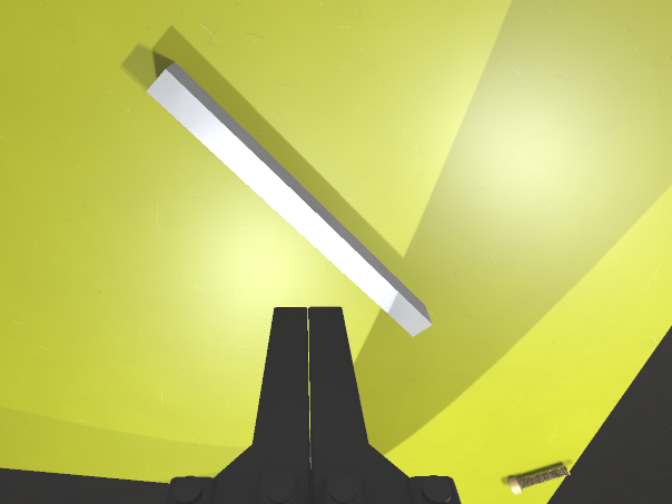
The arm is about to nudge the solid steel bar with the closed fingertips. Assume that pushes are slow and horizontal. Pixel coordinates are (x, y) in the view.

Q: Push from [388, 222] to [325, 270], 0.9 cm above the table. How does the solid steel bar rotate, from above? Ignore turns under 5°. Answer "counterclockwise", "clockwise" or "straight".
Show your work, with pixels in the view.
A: In the view, it goes mostly left.
The center of mass is at [308, 215].
The push's line passes below the center of mass.
Pushing left, below the center of mass, turns it clockwise.
Answer: clockwise
